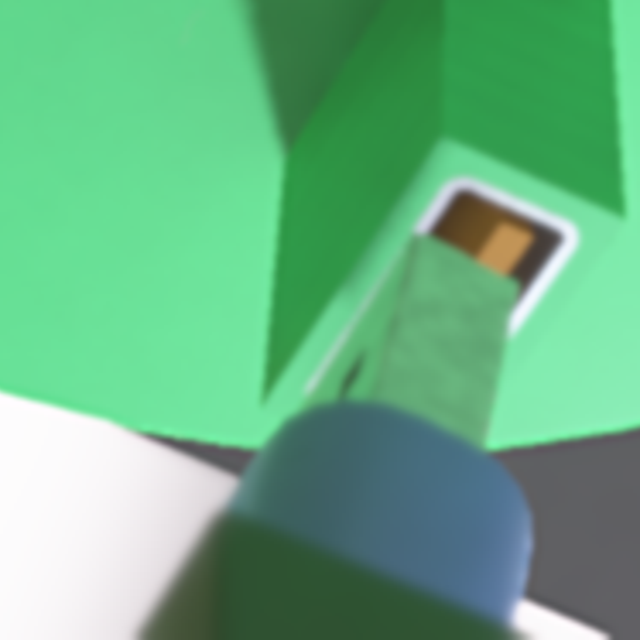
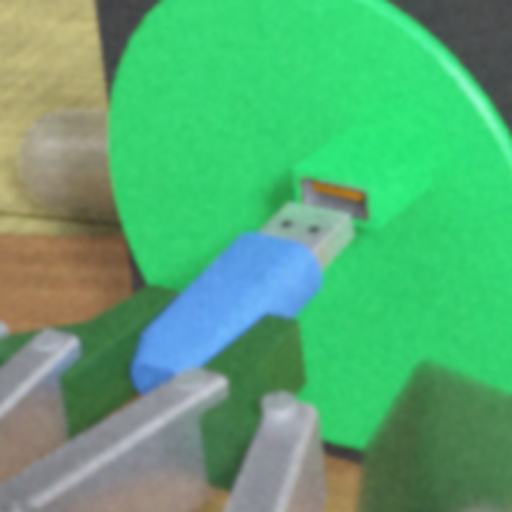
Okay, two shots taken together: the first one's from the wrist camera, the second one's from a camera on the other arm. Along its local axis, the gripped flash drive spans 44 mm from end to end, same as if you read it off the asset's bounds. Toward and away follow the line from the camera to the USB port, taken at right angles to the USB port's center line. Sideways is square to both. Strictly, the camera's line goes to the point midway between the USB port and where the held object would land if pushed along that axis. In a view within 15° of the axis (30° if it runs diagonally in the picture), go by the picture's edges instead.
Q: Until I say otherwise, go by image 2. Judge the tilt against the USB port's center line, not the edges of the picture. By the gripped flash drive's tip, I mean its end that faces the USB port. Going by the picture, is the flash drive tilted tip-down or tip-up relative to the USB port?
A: tip-up
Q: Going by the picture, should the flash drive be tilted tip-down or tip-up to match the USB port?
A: tip-down
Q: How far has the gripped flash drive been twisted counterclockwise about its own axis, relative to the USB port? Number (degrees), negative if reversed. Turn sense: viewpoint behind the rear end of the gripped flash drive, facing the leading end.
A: 1
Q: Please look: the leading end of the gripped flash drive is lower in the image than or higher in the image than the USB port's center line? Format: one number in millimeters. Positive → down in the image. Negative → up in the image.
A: 1
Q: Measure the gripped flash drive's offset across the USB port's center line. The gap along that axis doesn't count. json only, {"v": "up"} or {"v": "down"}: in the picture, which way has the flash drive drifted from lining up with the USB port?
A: {"v": "down"}
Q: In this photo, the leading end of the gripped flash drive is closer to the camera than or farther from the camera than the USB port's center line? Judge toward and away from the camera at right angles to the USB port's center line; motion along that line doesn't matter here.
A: Farther
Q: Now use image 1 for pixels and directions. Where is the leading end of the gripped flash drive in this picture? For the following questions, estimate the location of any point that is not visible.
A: (397, 361)
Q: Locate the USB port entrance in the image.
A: (438, 317)
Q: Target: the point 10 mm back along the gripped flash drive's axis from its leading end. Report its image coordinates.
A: (353, 531)
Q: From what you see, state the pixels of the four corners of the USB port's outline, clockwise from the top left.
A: (459, 182), (570, 233), (419, 445), (312, 398)
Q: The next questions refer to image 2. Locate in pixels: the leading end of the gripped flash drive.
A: (321, 218)
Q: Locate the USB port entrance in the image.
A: (334, 198)
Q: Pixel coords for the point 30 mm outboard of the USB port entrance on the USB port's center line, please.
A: (223, 282)
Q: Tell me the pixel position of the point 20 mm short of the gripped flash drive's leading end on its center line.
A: (252, 290)
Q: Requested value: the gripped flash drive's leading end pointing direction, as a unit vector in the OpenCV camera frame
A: [0.51, -0.43, 0.74]
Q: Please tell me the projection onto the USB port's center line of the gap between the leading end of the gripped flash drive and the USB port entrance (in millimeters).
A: 4
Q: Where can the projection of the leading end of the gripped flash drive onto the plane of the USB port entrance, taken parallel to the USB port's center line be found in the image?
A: (335, 208)
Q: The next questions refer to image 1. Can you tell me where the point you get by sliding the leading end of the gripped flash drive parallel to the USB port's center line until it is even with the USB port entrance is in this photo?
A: (399, 298)
